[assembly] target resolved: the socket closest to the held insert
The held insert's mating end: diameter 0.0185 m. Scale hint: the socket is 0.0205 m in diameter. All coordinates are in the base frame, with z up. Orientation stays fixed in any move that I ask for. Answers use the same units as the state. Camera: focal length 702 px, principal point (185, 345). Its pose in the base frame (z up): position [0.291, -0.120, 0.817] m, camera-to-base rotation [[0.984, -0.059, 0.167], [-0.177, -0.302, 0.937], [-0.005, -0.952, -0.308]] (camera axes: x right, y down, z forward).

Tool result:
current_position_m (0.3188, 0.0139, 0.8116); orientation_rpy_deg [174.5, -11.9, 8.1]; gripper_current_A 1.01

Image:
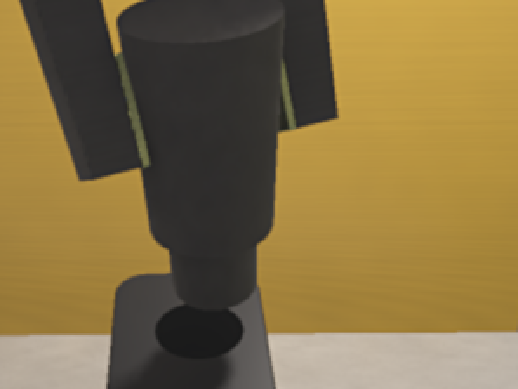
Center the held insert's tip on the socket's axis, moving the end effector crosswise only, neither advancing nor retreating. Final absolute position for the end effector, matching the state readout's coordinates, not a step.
(0.3154, 0.0151, 0.8118)
